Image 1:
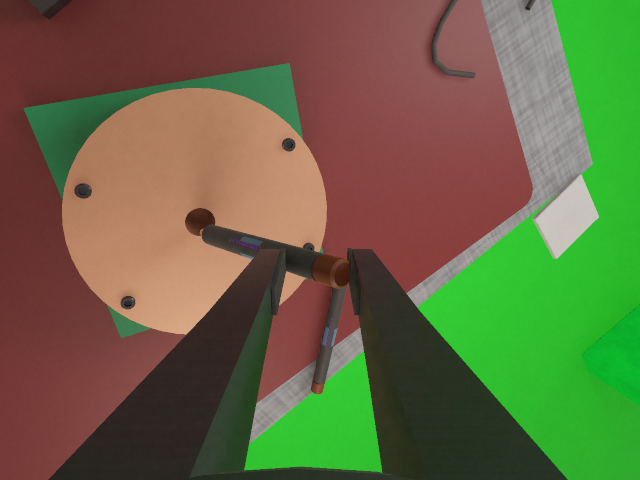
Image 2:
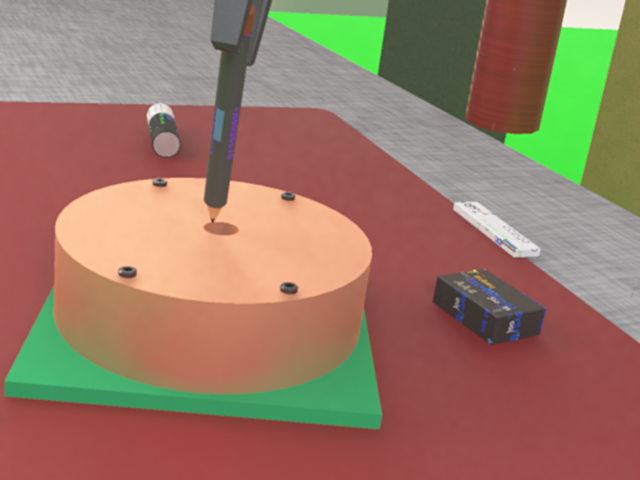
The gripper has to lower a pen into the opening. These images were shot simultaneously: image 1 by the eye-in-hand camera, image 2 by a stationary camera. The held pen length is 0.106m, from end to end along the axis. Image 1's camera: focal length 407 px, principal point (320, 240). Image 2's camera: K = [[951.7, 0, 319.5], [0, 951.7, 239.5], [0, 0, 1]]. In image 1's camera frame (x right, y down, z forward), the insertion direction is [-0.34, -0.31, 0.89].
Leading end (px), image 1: (199, 231)

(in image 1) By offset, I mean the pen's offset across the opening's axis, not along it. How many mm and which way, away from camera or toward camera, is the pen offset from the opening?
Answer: 3.9 mm away from the camera.

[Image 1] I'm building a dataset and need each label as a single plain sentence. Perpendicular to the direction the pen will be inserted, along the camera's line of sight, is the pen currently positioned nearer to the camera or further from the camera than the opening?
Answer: It is positioned further from the camera.
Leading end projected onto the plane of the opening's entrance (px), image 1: (199, 230)

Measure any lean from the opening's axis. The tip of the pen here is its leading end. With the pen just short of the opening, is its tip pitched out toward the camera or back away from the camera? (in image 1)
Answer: Back away from the camera

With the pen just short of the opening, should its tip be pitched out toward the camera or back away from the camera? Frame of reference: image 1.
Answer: Out toward the camera
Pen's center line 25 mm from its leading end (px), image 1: (223, 238)

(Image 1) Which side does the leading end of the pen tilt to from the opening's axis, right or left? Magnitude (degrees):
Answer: 21.9° left

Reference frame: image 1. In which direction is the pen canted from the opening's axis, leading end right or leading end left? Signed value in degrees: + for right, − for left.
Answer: -21.9
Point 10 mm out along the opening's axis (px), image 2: (223, 206)
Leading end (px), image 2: (212, 221)
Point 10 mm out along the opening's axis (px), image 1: (202, 227)
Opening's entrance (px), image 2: (221, 228)
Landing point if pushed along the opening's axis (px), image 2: (212, 226)
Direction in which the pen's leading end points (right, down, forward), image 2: [-0.17, 0.70, 0.69]
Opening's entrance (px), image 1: (200, 222)
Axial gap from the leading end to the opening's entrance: 2.0 mm

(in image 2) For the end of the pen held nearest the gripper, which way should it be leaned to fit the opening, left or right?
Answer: left

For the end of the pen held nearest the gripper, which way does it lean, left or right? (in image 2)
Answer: right

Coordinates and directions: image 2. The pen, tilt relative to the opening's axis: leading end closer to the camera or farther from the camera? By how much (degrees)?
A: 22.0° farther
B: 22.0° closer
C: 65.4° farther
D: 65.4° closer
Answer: A
